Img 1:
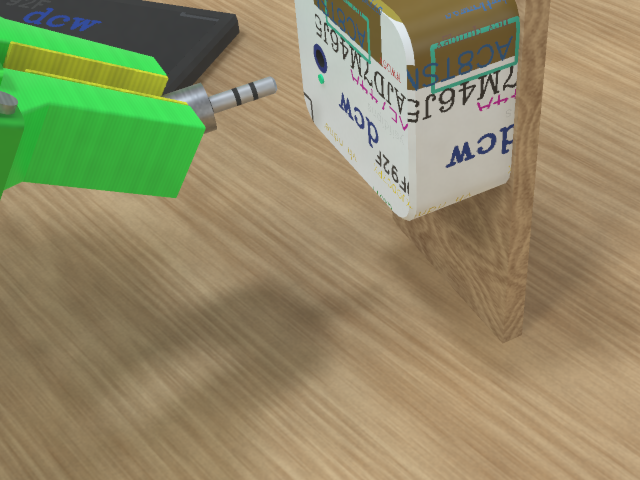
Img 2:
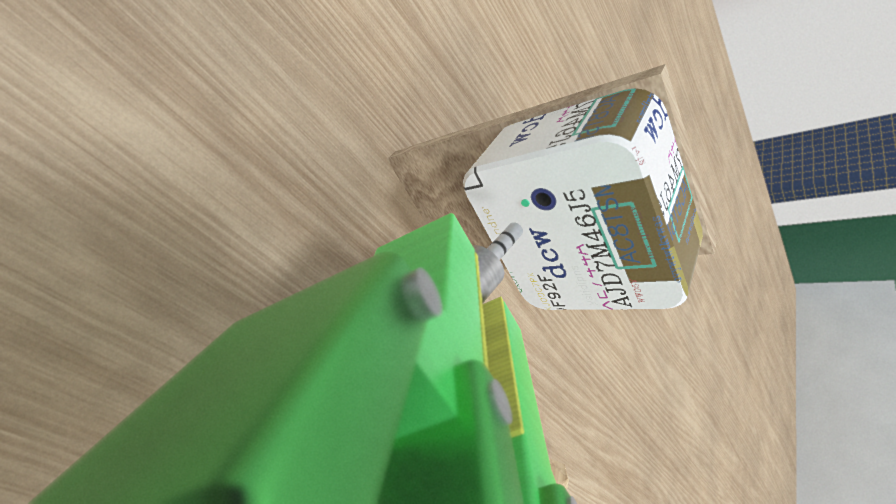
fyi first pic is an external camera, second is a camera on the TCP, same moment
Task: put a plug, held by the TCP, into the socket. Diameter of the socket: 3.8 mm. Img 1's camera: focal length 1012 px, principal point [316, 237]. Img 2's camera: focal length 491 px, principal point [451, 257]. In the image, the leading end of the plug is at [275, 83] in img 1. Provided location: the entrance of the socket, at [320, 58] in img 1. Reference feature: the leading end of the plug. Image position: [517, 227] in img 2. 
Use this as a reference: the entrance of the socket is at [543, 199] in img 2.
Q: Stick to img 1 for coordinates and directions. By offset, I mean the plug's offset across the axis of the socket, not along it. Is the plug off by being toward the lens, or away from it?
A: Away from the lens, 1.3 mm.
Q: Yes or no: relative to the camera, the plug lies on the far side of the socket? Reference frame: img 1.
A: Yes
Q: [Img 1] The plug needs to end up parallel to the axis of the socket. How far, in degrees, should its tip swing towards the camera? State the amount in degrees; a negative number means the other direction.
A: -7
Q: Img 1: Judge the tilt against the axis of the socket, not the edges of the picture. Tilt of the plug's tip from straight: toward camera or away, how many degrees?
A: Toward, 7°
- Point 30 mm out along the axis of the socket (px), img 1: [180, 104]
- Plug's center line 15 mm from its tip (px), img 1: [203, 107]
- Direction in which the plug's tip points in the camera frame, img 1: [0.92, -0.34, 0.17]
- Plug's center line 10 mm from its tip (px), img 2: [493, 253]
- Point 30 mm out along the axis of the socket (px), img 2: [487, 290]
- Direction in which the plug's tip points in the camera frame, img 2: [0.56, -0.57, 0.60]
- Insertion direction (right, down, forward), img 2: [0.47, -0.64, 0.61]
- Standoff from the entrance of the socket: 10.2 mm
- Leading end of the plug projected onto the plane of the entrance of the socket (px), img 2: [534, 200]
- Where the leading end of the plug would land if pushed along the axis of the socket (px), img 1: [321, 68]
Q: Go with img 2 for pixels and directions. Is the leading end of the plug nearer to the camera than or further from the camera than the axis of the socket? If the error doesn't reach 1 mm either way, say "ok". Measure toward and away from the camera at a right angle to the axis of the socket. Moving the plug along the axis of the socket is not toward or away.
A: Further
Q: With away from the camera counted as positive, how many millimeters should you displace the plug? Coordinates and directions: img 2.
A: -1.8 mm
